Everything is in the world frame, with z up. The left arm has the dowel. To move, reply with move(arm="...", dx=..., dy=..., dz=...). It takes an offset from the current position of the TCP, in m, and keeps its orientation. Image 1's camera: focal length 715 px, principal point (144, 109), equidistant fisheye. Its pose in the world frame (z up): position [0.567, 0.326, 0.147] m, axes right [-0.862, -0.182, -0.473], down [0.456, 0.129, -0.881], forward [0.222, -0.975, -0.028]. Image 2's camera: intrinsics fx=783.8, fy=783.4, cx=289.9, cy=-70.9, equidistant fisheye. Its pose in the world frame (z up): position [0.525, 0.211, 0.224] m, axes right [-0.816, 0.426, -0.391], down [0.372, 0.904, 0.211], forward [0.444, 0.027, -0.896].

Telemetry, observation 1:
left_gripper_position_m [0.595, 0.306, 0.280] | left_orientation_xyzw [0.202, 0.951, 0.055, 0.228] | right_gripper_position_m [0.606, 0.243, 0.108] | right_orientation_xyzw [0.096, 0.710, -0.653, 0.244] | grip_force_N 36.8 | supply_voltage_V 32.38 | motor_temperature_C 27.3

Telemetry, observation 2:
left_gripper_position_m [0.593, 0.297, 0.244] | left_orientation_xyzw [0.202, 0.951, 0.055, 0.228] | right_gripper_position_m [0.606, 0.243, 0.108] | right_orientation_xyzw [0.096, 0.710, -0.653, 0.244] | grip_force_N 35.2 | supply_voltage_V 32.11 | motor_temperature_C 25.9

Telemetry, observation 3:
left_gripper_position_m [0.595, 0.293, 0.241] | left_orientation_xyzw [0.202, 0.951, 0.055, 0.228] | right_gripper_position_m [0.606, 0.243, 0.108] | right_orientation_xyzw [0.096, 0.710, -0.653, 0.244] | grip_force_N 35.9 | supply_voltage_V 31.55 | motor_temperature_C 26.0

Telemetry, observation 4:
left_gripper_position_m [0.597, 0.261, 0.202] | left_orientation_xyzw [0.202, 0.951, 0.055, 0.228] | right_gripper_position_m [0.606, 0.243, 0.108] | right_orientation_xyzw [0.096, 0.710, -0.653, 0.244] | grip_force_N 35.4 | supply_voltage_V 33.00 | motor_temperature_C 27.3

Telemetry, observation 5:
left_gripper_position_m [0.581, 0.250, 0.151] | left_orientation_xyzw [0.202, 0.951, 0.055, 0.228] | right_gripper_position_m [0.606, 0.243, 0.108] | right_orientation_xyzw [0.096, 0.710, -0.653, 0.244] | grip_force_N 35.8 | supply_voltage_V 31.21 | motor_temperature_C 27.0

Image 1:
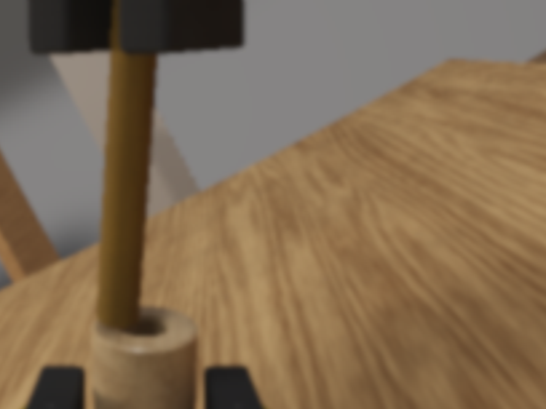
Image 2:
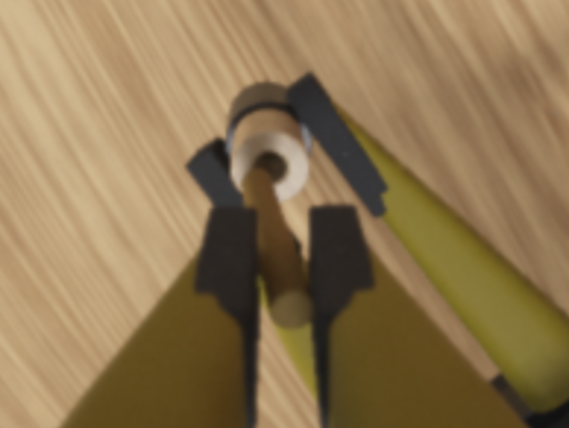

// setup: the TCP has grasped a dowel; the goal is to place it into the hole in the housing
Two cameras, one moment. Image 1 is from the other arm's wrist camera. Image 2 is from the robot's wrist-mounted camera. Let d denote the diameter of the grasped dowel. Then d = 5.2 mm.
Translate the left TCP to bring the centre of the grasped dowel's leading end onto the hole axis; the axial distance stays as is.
move(arm="left", dx=-0.003, dy=-0.001, dz=-0.001)

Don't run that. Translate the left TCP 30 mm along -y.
move(arm="left", dx=0.000, dy=-0.030, dz=0.000)
